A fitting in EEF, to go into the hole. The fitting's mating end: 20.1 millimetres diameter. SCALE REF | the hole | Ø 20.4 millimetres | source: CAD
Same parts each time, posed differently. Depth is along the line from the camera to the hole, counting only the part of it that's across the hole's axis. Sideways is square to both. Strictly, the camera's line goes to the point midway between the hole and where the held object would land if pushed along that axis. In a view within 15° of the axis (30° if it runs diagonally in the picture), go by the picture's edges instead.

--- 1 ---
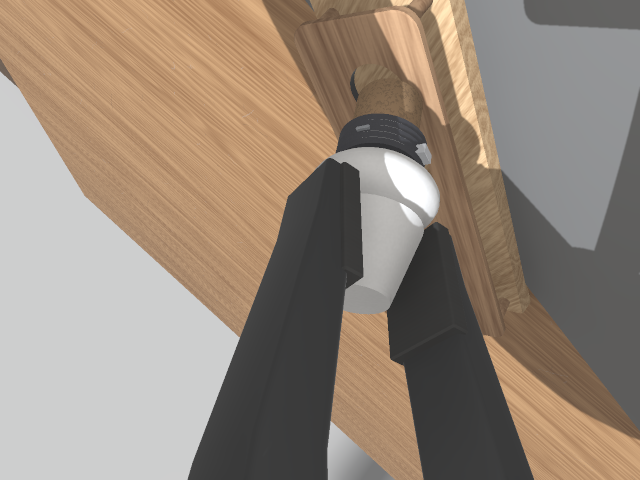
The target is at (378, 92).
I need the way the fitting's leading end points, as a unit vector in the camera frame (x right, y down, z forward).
[0.19, -0.85, 0.48]

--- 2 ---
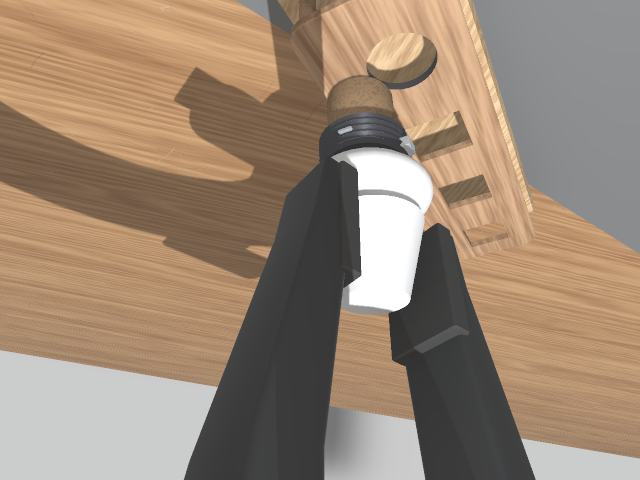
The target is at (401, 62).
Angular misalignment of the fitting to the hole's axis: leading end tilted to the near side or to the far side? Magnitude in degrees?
1° to the near side
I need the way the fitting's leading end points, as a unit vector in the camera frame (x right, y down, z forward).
[-0.02, -0.87, 0.49]

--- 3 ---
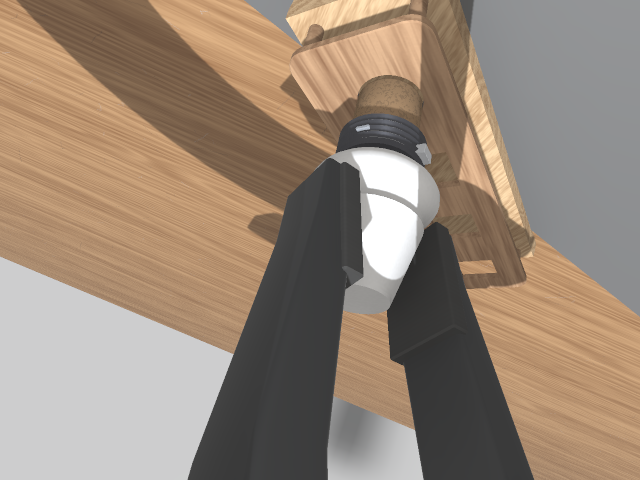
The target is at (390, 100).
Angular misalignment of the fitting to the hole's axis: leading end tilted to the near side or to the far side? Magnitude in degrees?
0°
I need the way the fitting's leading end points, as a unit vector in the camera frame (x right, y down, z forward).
[0.19, -0.85, 0.48]

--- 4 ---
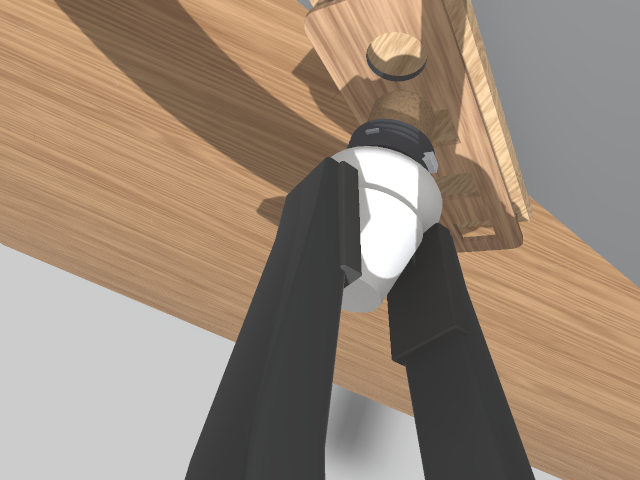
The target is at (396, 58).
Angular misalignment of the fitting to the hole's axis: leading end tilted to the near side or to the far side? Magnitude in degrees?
6° to the far side
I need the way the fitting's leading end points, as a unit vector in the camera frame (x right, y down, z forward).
[0.30, -0.78, 0.55]

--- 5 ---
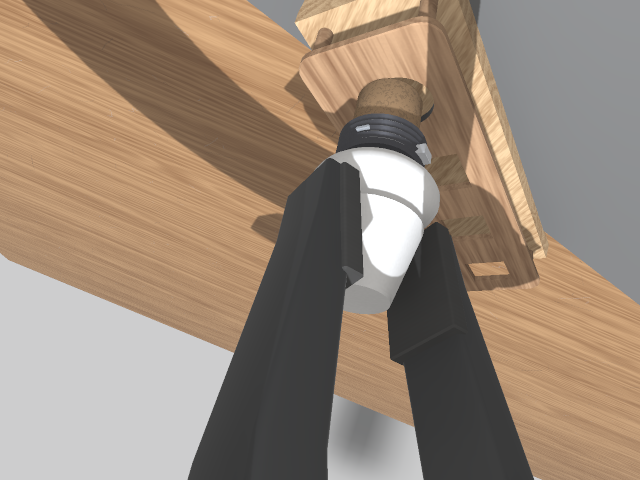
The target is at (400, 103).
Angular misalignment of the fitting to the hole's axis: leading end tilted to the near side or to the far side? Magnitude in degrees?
0°
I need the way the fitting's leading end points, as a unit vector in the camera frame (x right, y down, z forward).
[0.19, -0.85, 0.48]

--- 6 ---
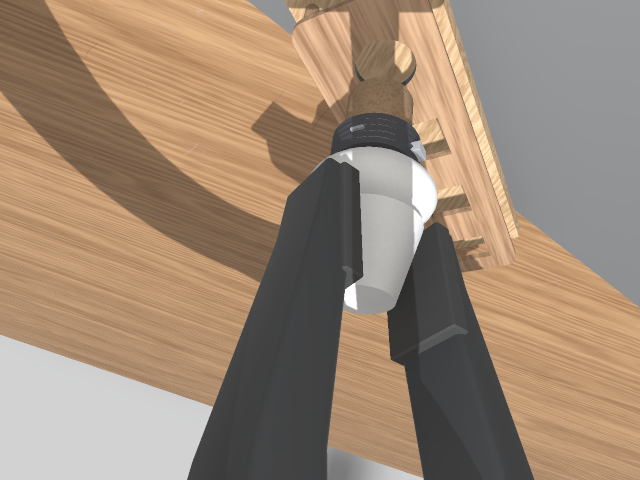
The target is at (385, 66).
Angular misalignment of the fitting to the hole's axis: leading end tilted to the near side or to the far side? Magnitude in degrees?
6° to the near side
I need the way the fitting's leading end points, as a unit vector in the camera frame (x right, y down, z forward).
[0.13, -0.86, 0.49]
